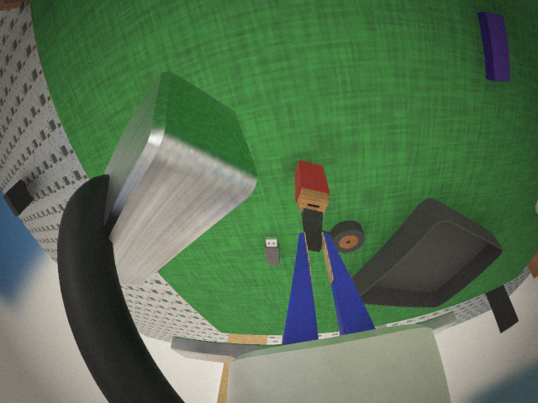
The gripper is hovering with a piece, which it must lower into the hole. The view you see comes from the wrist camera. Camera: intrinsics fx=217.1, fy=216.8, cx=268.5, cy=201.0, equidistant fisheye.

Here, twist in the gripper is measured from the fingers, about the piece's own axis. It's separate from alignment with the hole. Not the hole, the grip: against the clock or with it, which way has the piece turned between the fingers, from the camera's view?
with
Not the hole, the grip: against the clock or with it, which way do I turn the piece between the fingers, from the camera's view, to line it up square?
against
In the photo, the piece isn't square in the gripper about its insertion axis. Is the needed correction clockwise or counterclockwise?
Counterclockwise
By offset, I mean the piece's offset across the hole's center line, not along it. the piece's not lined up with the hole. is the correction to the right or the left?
to the right
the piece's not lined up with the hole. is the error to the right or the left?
to the left
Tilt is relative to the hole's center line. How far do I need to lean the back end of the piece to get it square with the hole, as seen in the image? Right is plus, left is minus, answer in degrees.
2°
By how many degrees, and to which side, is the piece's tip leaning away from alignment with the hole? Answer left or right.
2 degrees, right
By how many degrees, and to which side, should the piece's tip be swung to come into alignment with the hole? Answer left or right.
2 degrees, left
